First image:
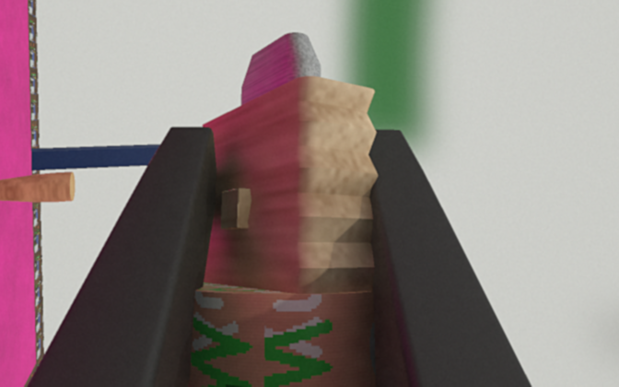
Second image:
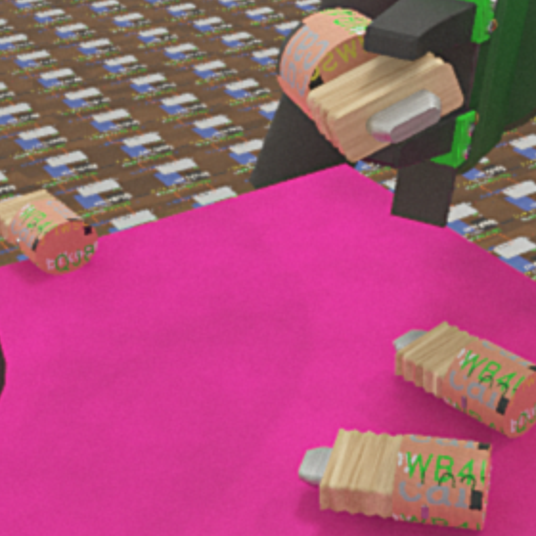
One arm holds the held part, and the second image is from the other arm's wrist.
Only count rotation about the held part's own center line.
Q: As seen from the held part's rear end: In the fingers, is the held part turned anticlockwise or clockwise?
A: Clockwise
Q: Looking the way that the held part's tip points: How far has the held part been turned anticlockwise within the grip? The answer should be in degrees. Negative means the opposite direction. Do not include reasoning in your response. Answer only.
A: -32
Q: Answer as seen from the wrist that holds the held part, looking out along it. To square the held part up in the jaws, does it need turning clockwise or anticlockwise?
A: Anticlockwise
